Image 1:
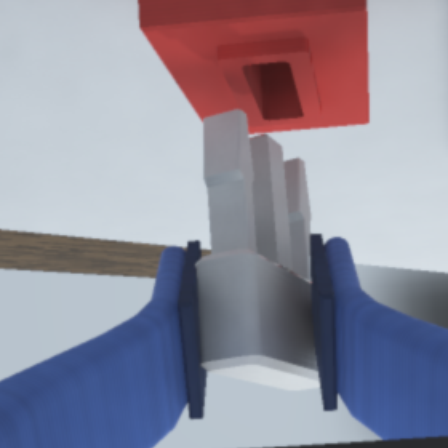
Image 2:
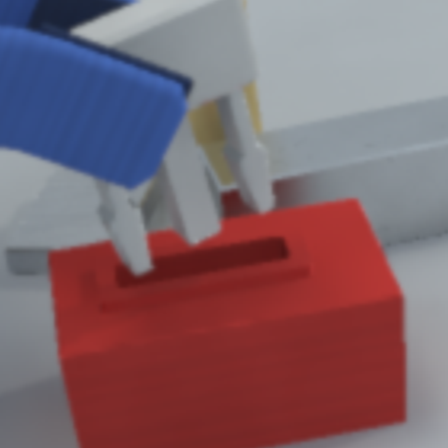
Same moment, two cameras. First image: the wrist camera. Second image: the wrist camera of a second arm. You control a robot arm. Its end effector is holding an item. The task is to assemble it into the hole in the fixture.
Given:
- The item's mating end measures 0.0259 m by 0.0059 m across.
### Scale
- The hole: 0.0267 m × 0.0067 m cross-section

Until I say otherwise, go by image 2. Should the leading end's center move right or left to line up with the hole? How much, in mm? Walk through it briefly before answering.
Leading end at (198, 232), hole at (201, 261)
Gap along the axis ≈ 7.2 mm
Pushed straight in, it lands at (203, 272)
Its miss has a component of 0.5 px right
Scale that way ≈ 6.62 px/mm
Offset = 0.5 / 6.62 = 0.1 mm
Answer: left, 0.1 mm

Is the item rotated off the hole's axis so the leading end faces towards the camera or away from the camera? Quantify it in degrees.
towards, 1 deg

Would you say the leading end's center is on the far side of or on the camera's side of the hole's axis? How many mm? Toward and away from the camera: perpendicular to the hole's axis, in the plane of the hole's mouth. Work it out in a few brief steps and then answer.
Image 2: leading end at (198, 232), hole at (201, 261)
Image 1: leading end at (257, 142), hole at (275, 93)
Let g be the gap along the axis, d the offset away from image 2's camera, and s the offset to the right in image 2
s ≈ 0.1 mm
In image 2 it looks 4.3 mm out along the axis: 0.83 g + 0.55 d = 4.3
In image 1 it looks -3.2 mm across the axis (right is positive): 1.0 d + 0.01 s = -3.2
Solving: g = 7.3 mm, d = -3.2 mm
Answer: camera's side, 3.2 mm

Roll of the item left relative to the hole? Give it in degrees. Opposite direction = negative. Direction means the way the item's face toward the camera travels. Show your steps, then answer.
Across its leading end, its midline runs from (128, 267) to (266, 199)
Matched to the hole, that would run from (122, 255) to (274, 210)
So it's rolled about 18° right
Answer: -18

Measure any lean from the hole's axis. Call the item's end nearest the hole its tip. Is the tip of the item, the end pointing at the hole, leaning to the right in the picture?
Yes

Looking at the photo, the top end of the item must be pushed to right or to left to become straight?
right

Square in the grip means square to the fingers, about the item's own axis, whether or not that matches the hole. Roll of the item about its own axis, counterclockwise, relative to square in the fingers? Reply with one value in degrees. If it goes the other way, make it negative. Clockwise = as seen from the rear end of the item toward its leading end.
24
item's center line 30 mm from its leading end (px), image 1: (272, 337)
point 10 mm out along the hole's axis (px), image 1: (279, 158)
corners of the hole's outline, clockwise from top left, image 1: (240, 65), (289, 60), (304, 117), (263, 121)
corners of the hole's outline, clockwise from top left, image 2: (113, 265), (283, 234), (291, 258), (117, 289)
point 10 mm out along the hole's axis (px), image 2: (194, 205)
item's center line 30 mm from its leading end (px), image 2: (143, 53)
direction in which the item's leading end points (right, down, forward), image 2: [0.23, 0.73, 0.65]
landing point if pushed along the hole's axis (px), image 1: (254, 95)

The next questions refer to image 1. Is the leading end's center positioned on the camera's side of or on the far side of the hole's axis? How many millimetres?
far side, 0.2 mm

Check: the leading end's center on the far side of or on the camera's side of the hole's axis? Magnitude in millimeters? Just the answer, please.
far side, 0.2 mm
